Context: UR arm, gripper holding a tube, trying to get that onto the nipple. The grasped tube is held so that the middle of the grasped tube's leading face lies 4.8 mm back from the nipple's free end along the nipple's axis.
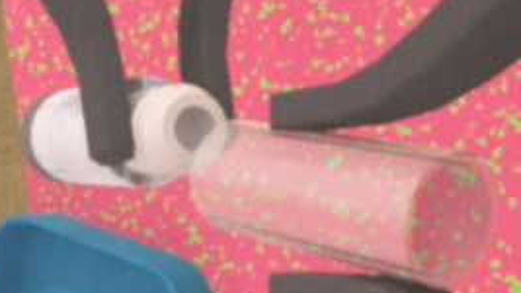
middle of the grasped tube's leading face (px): x=232, y=174
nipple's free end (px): x=195, y=128
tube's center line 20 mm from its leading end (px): x=309, y=190
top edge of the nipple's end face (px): x=194, y=92
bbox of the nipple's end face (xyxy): [162, 92, 227, 164]
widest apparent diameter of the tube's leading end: 110 px
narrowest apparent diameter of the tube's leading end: 84 px
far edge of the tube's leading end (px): x=274, y=172
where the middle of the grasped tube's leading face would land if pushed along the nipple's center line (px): x=221, y=174
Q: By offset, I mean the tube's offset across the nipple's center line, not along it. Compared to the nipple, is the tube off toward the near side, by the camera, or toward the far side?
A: Toward the far side, 5.2 mm.
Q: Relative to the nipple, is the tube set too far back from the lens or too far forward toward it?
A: Too far back from the lens, 5.2 mm.
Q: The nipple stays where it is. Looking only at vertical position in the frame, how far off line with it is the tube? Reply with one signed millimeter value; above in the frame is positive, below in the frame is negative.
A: -8.3 mm
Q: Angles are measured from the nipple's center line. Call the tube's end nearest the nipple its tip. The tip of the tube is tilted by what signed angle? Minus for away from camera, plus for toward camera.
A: +12°
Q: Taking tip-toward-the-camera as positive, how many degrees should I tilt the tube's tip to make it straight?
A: -12 degrees
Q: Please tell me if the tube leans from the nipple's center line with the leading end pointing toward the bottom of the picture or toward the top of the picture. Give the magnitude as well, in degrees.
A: 7 degrees up
